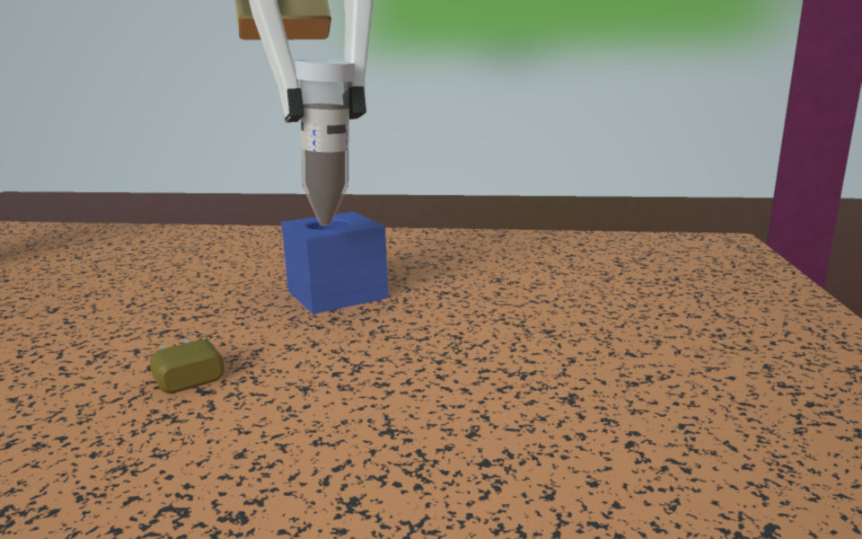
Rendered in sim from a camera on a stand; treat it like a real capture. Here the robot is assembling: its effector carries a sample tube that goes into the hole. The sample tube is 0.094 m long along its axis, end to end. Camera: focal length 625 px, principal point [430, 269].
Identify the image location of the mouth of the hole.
[328, 223]
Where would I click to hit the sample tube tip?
[325, 224]
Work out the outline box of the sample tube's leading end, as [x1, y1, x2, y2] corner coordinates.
[319, 222, 331, 225]
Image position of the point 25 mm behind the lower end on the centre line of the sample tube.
[325, 183]
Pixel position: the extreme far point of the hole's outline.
[327, 219]
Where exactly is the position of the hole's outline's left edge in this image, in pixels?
[306, 225]
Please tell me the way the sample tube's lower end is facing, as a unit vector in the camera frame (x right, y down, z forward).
[-0.06, 0.93, 0.36]
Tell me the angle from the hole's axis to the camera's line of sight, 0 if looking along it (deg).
76
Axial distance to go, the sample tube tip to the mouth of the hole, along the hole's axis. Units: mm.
10.3 mm
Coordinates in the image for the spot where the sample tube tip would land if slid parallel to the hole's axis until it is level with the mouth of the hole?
[326, 240]
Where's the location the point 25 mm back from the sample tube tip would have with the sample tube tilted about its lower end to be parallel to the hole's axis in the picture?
[322, 183]
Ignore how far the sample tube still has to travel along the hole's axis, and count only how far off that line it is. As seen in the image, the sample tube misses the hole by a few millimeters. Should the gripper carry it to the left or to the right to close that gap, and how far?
To the right, 1.6 mm
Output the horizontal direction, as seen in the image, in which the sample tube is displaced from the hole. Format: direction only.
left
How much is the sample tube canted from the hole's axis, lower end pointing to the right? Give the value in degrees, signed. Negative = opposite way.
-4
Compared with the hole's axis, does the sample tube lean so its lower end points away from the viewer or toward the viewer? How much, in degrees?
4° away
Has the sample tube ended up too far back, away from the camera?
No
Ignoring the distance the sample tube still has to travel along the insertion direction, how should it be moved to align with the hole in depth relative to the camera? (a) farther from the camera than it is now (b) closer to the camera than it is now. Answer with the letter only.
a
